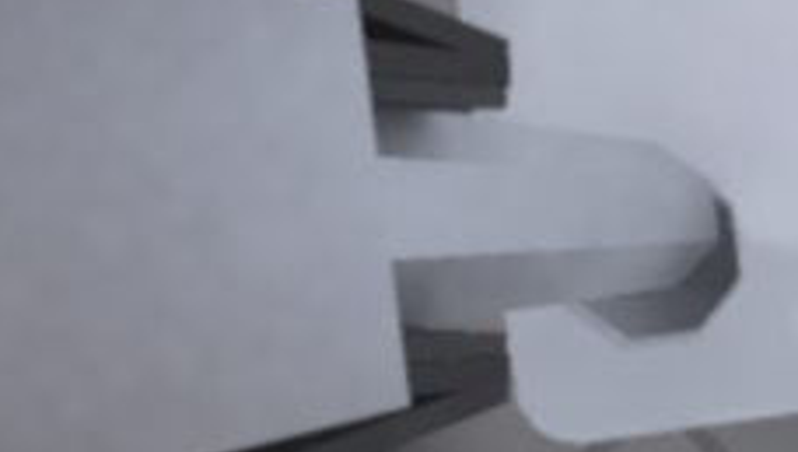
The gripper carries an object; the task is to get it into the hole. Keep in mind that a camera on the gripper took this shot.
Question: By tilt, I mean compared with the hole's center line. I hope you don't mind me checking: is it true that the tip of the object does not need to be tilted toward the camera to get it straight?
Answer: No

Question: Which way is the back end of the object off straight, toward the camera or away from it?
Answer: Toward the camera, by 15°.

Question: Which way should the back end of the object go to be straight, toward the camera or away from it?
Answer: Away from the camera, by 15°.

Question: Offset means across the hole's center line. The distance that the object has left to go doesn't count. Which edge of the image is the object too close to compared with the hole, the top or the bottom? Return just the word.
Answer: top

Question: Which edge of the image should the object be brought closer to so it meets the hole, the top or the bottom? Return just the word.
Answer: bottom
